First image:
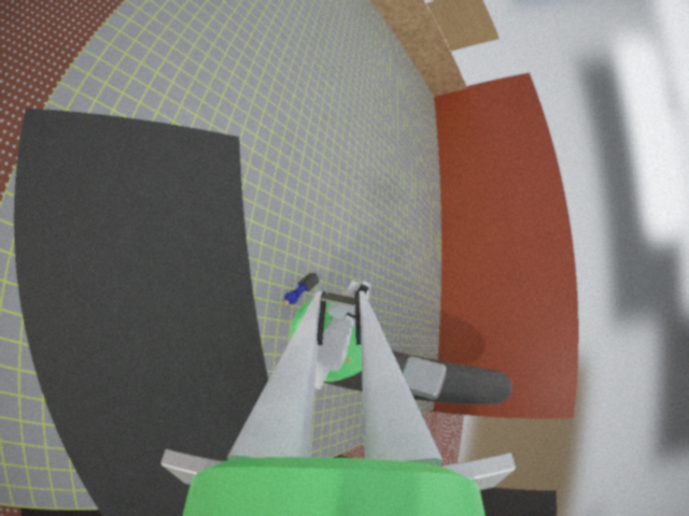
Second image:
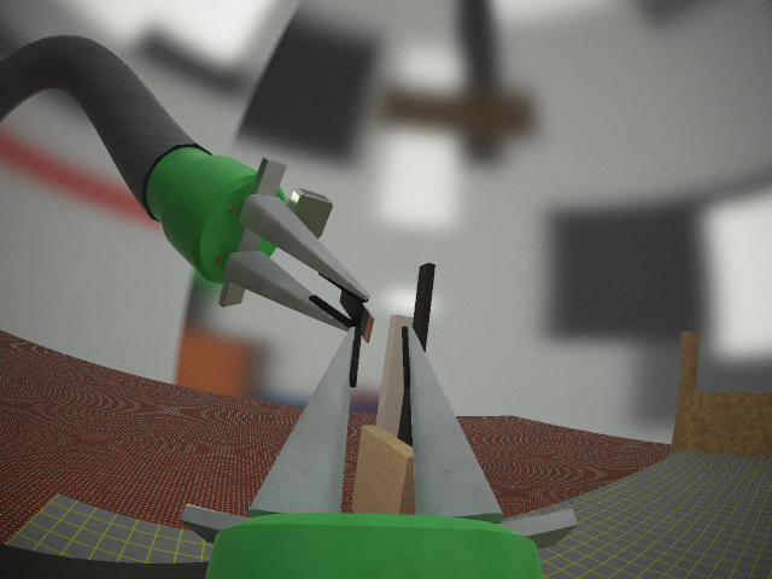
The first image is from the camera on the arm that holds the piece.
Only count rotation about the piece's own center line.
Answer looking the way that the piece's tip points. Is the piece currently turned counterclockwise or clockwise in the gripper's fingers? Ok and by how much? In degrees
Clockwise, 12 degrees
